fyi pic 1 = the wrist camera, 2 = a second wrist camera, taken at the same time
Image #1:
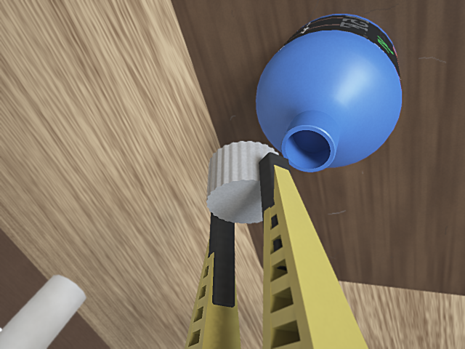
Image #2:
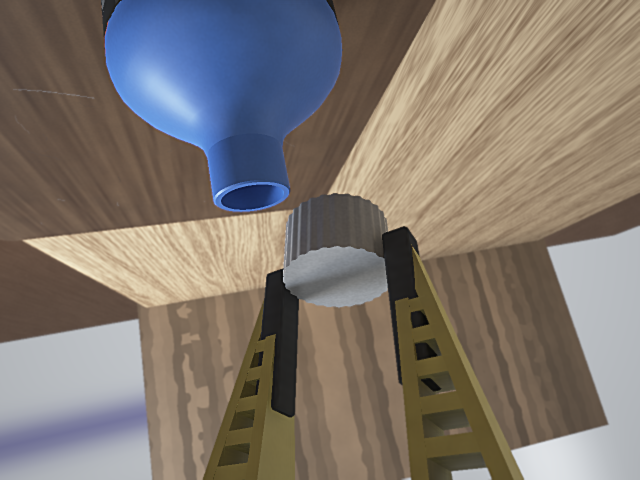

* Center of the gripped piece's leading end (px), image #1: (245, 166)
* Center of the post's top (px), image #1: (307, 150)
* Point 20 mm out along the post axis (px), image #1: (294, 184)
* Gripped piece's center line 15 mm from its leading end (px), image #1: (246, 203)
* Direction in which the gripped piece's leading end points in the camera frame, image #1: [0.00, -0.78, 0.62]
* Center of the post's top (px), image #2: (252, 197)
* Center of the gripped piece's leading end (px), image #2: (336, 228)
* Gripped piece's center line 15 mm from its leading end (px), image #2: (338, 279)
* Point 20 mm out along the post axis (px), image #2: (266, 278)
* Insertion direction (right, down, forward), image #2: [-0.19, -0.95, 0.26]
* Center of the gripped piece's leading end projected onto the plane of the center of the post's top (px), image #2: (328, 191)
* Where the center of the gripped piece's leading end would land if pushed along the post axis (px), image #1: (254, 151)
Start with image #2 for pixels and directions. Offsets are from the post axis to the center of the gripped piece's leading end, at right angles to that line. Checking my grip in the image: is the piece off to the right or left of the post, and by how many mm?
Right, 18.6 mm
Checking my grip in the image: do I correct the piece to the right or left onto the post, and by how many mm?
Left, 18.6 mm
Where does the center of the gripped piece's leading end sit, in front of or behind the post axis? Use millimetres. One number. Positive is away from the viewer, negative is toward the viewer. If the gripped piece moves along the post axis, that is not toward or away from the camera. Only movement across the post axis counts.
5.0
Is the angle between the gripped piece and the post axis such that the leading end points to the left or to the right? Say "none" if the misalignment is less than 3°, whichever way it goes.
Right
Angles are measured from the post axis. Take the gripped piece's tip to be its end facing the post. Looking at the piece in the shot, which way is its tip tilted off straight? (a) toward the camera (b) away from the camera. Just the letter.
b
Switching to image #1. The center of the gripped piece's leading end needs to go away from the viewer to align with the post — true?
No
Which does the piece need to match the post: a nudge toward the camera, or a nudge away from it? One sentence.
It needs a nudge toward the camera.
